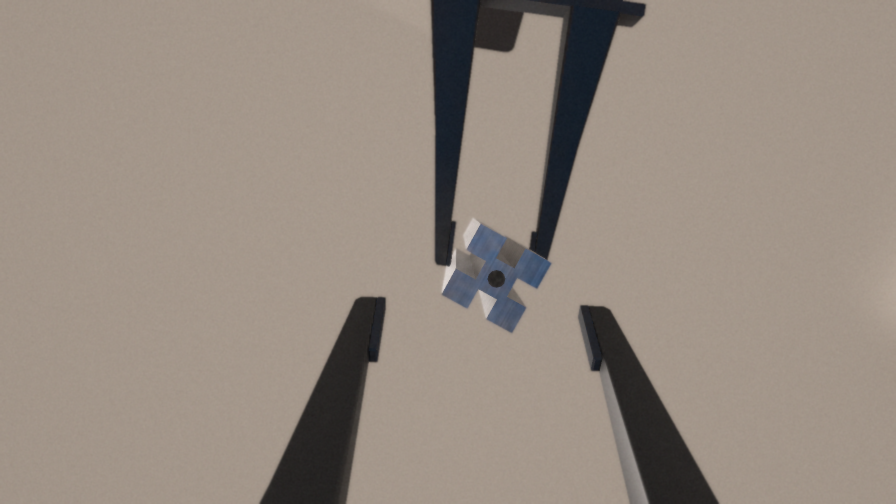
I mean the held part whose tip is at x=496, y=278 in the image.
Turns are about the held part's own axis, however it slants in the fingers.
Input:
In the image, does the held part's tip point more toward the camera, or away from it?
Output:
Toward
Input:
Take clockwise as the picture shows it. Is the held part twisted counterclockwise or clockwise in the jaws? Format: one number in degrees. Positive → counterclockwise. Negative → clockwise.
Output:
-21.4
